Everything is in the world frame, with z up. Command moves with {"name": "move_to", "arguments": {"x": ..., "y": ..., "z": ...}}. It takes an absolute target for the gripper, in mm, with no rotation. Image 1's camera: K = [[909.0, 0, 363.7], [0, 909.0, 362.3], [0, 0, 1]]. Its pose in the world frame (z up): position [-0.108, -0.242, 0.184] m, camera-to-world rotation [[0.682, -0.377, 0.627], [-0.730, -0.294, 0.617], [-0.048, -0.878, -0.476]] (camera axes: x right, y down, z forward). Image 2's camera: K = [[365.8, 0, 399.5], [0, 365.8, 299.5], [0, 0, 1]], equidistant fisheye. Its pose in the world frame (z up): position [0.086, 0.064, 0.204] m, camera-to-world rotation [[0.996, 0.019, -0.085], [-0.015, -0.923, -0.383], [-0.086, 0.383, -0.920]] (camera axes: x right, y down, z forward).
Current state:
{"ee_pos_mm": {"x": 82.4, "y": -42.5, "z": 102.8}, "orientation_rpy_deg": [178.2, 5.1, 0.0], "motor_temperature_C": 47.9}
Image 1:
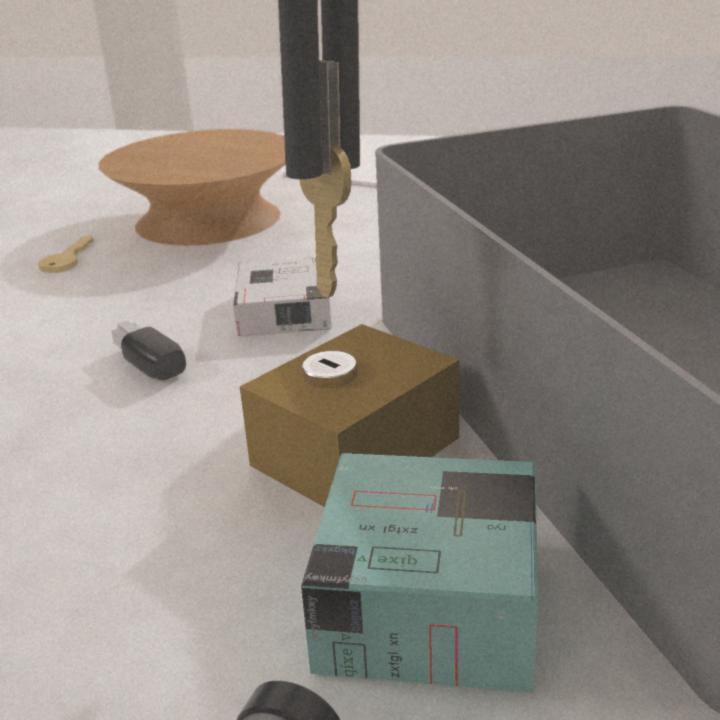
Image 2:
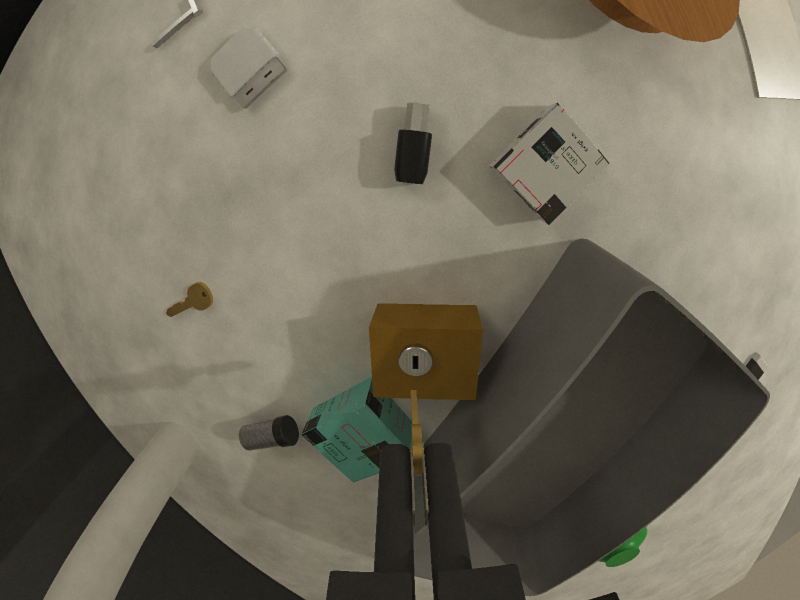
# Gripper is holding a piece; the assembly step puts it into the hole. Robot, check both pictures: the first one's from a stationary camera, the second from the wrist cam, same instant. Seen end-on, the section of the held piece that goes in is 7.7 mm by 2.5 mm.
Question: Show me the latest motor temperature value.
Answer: 47.9 C
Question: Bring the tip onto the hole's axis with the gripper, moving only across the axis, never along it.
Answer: {"name": "move_to", "arguments": {"x": 82.2, "y": -40.9, "z": 102.8}}
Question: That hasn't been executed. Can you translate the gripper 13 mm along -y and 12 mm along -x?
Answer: {"name": "move_to", "arguments": {"x": 70.4, "y": -55.5, "z": 102.8}}
